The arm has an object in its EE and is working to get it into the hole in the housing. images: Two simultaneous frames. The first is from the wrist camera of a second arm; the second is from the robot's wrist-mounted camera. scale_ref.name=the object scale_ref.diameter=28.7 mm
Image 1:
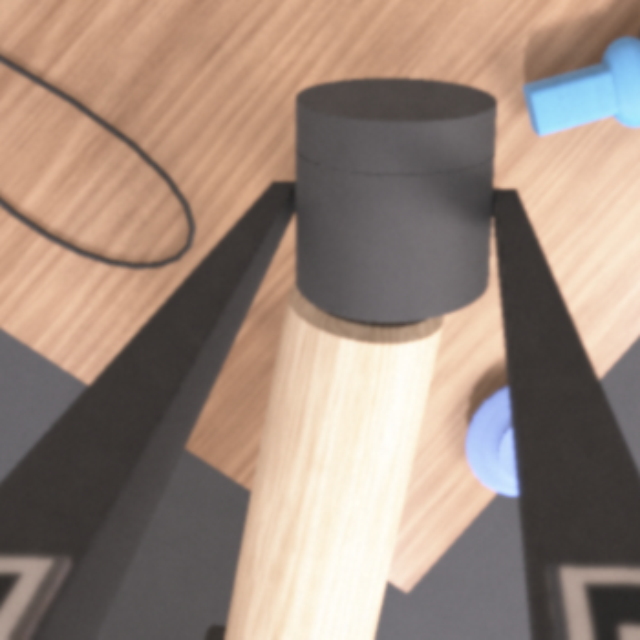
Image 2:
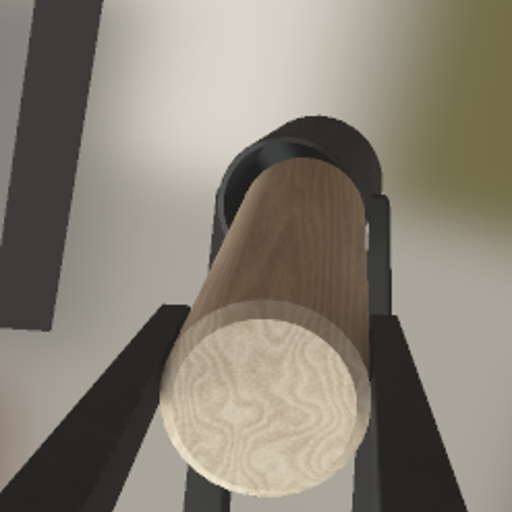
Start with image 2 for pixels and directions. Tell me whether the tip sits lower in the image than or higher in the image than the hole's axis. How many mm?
1 mm lower
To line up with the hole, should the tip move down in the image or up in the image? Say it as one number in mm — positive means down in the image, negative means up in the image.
-1
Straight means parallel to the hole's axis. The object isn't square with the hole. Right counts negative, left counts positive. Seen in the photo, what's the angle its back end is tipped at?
-10°
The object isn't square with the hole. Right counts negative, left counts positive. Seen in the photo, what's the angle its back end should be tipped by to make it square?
10°
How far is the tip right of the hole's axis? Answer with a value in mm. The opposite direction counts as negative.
4
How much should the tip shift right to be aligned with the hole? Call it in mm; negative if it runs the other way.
-4
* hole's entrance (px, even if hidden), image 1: [393, 279]
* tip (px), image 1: [368, 294]
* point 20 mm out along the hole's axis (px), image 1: [391, 379]
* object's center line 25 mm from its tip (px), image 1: [344, 416]
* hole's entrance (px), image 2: [288, 208]
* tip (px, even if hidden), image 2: [303, 216]
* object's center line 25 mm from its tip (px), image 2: [297, 245]
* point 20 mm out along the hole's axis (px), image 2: [267, 229]
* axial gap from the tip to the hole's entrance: 3 mm
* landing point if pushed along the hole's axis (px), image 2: [306, 214]
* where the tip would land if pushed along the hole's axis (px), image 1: [369, 280]
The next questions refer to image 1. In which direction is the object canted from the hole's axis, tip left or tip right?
right
